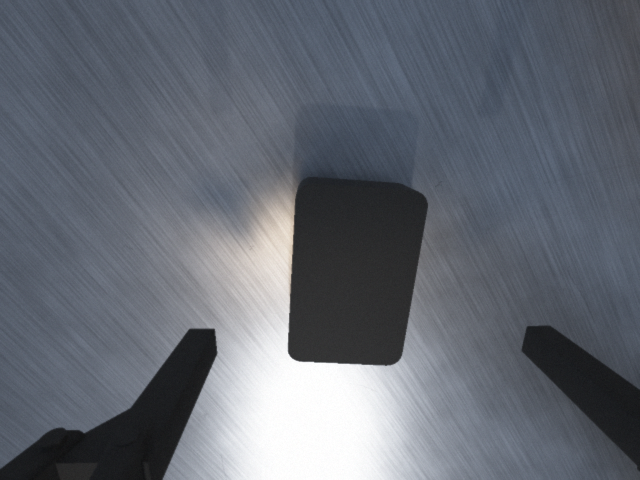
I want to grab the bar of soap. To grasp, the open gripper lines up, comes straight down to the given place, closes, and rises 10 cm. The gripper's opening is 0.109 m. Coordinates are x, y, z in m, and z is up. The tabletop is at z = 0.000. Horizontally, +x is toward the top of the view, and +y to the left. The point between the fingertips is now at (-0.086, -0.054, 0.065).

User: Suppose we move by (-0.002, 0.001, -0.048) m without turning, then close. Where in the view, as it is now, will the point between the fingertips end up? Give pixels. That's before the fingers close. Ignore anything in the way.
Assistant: (351, 286)

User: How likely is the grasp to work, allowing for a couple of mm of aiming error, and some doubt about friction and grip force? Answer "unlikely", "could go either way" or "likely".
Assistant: likely

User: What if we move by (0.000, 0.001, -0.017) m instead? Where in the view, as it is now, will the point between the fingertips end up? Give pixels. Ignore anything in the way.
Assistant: (362, 314)

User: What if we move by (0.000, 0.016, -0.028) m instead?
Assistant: (323, 302)

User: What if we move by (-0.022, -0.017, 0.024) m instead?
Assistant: (438, 447)
